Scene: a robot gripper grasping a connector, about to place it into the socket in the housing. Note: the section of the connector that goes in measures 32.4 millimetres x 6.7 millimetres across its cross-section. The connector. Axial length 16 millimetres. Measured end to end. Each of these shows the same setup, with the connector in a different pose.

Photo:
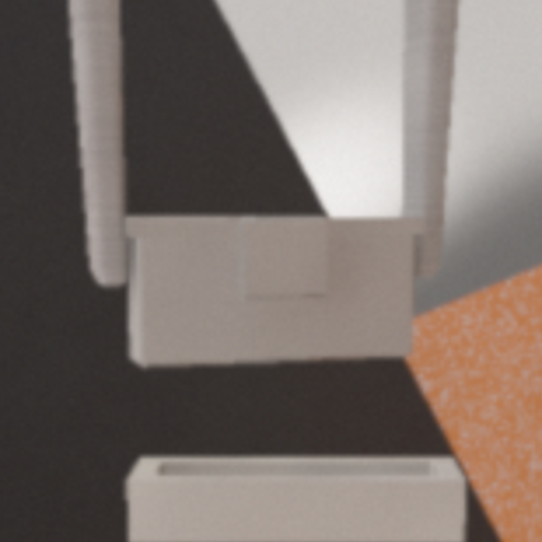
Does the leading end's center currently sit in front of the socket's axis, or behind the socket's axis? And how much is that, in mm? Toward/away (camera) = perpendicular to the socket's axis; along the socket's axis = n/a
Behind, 1.3 mm
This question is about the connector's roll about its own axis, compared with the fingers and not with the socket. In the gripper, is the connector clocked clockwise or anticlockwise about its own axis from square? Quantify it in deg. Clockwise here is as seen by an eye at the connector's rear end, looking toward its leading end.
0°
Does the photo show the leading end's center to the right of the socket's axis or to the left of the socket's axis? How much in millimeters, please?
Left, 2.7 mm

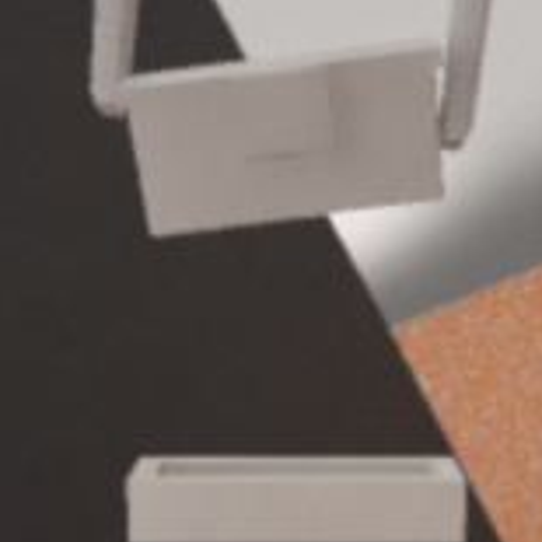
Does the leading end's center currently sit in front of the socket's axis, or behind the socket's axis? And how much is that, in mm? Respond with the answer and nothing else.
In front, 0.1 mm
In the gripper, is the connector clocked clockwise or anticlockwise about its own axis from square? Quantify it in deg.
Anticlockwise, 3°
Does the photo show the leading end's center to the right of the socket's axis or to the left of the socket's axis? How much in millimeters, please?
0.0 mm

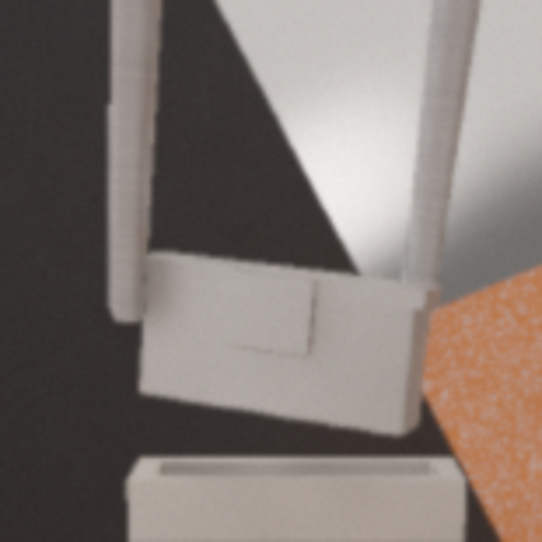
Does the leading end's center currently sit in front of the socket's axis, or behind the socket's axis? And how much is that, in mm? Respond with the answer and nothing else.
In front, 0.8 mm
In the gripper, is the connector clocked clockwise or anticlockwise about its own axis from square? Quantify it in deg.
Clockwise, 21°
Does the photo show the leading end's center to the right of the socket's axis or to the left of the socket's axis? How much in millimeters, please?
Left, 2.4 mm

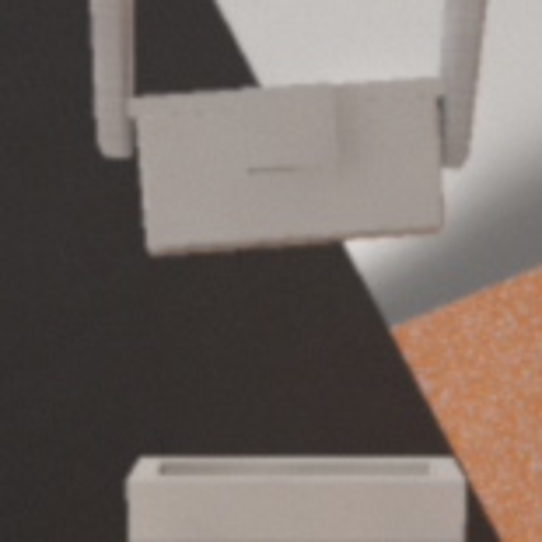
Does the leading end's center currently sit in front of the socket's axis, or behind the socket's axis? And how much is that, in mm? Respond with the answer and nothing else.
In front, 2.2 mm
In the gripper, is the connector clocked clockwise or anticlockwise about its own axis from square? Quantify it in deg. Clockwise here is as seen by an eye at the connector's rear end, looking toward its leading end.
Clockwise, 1°
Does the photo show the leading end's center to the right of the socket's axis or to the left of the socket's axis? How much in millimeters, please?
Left, 0.1 mm

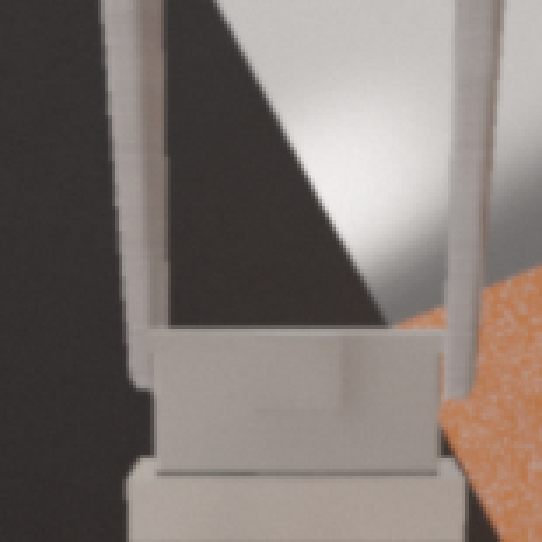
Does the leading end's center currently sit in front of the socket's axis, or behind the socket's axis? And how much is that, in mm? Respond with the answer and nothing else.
In front, 0.2 mm
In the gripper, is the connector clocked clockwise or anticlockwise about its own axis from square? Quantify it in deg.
Anticlockwise, 12°
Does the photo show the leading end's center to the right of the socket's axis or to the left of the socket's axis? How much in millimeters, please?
Right, 0.1 mm

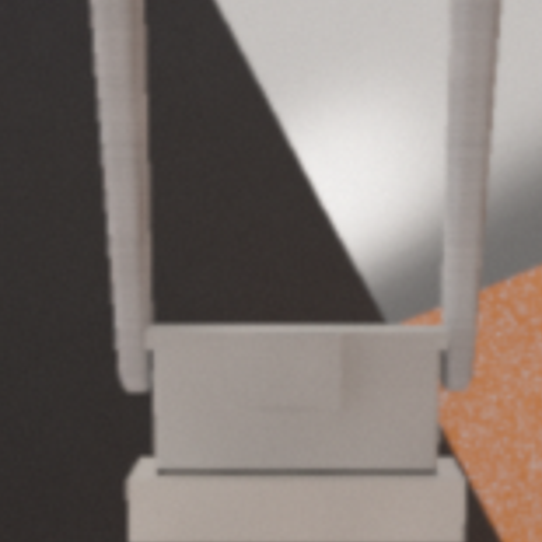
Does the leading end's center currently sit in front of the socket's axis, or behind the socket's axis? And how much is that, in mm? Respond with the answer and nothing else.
0.0 mm
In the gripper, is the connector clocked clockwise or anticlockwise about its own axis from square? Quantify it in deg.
0°
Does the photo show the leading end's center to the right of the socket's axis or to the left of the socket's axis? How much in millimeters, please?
0.0 mm
